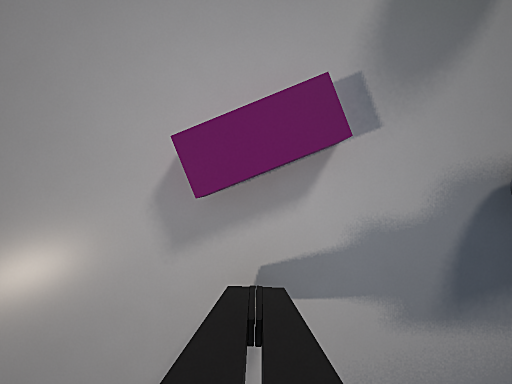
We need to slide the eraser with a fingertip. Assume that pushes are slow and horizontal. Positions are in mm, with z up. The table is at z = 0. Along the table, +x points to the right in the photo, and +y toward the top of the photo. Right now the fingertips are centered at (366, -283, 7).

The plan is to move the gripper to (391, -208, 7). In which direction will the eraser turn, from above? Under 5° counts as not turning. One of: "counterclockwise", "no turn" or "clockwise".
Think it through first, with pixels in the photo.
The push goes from (255, 297) to (322, 101).
In the photo, it goes mostly up.
The center of mass is at (260, 139).
The push's line passes right of the center of mass.
Pushing up, right of the center of mass, turns it counterclockwise.
Answer: counterclockwise

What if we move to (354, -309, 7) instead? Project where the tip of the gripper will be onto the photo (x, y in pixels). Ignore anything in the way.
(225, 361)
